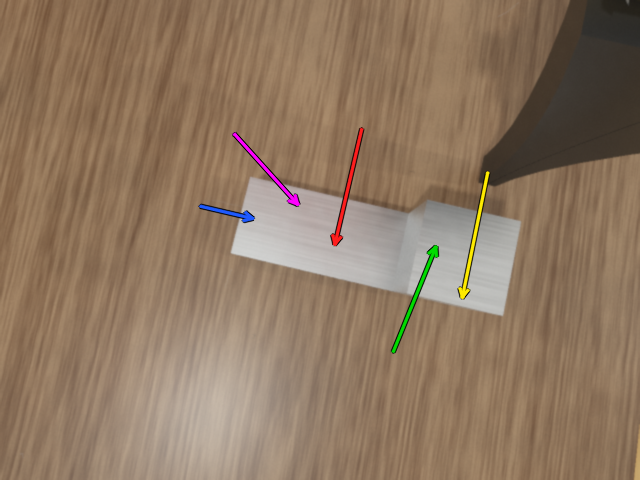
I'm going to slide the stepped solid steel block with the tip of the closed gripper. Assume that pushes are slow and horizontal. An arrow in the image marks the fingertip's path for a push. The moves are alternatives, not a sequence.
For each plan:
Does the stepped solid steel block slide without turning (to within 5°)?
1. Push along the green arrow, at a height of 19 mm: No.
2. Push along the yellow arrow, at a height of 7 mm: No.
